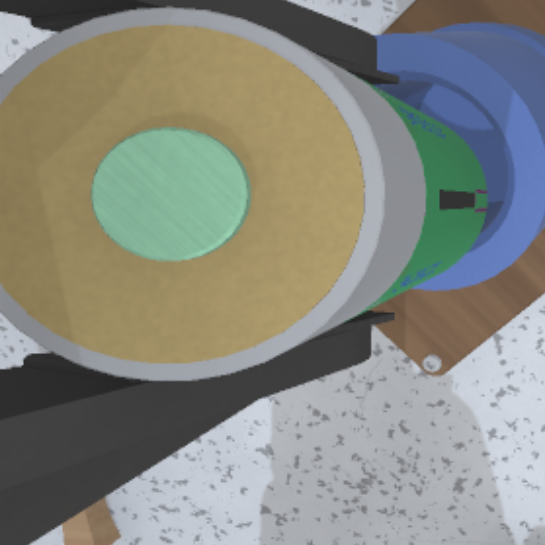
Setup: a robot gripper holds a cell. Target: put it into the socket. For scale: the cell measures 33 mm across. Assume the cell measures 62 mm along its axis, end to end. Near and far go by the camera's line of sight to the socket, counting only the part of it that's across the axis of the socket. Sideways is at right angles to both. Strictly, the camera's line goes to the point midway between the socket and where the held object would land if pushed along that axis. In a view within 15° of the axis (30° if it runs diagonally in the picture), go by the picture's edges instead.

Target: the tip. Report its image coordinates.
(396, 198)
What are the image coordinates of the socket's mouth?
(417, 170)
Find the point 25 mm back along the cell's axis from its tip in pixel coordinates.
(343, 197)
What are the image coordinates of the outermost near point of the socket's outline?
(491, 131)
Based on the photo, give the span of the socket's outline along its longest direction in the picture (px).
185
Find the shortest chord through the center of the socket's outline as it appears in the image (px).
159
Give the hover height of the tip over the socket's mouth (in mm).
8
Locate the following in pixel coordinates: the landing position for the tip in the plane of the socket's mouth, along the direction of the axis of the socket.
(417, 186)
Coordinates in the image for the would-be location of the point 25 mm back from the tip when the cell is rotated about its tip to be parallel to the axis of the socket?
(309, 245)
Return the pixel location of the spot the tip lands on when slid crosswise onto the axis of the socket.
(396, 180)
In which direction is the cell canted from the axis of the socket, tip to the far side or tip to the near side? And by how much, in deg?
18.9° to the far side
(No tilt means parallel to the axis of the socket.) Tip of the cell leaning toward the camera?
No
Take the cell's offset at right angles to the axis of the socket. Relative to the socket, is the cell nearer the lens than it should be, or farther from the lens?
Farther
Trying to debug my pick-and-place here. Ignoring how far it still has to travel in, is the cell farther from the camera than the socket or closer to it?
Farther
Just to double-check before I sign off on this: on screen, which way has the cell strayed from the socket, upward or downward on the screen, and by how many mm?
Downward, 3 mm
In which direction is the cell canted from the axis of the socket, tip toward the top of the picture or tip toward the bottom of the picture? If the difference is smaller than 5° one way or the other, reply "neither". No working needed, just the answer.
Down
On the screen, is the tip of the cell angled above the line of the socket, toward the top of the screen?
No
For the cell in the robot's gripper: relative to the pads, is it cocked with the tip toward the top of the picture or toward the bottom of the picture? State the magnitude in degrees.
0.0°
